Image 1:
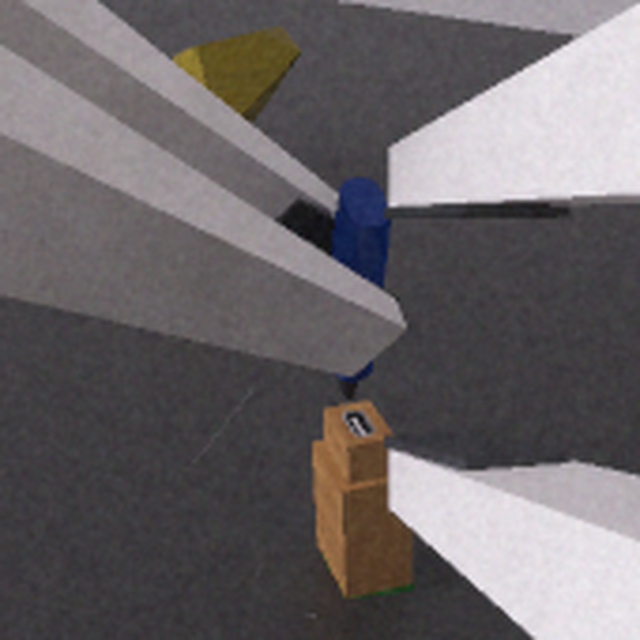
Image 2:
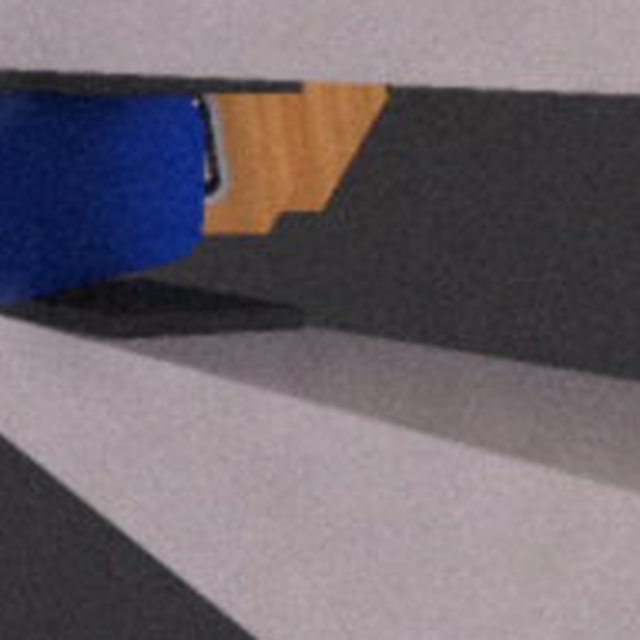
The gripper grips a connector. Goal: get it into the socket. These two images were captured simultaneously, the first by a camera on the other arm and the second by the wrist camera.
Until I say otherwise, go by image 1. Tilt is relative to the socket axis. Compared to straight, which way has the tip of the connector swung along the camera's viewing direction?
Away from the camera
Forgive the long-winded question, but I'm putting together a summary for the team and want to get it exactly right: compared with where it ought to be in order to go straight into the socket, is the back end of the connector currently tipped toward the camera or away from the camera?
Toward
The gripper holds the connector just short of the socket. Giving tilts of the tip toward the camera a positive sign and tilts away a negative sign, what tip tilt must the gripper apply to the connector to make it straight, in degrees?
+21°
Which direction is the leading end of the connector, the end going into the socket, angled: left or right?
left
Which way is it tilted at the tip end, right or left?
left
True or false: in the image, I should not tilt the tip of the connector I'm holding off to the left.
True
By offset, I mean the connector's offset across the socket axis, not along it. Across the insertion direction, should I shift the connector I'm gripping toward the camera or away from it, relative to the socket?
I should shift it away from the camera.
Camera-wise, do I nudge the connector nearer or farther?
farther
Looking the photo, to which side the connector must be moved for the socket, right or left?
Right
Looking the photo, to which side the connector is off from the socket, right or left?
Left
